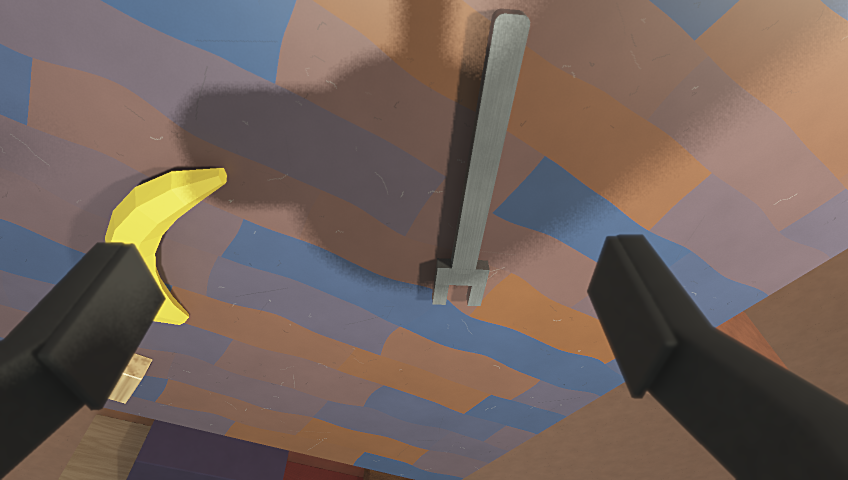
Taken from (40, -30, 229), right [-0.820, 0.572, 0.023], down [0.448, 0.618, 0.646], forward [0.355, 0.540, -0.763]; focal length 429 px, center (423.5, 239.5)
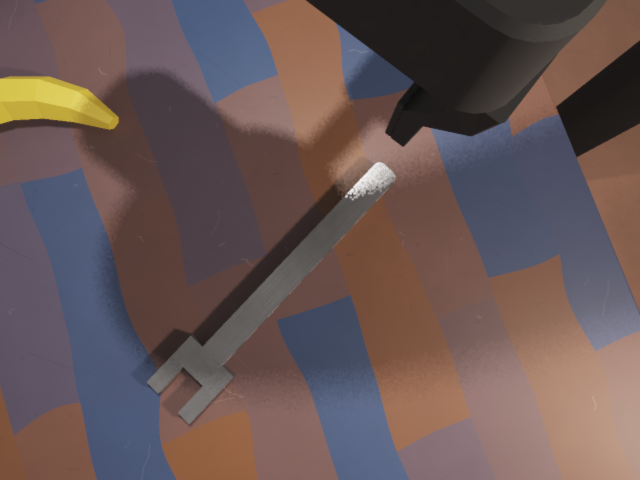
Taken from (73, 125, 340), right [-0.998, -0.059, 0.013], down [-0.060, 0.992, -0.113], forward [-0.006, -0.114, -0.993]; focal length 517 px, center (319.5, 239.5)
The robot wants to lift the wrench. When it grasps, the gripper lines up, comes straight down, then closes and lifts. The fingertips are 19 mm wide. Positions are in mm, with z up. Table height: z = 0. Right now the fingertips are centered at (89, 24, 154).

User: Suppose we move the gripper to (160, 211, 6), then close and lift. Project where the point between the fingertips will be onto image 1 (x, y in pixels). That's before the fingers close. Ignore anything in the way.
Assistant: (466, 313)

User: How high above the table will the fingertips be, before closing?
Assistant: 6 mm

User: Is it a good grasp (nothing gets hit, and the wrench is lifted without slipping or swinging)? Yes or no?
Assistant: No

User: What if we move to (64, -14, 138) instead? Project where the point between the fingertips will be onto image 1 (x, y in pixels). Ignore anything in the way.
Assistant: (358, 49)

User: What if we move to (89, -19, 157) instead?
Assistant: (226, 145)

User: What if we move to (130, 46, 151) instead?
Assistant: (318, 360)

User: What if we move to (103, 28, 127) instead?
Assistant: (352, 234)
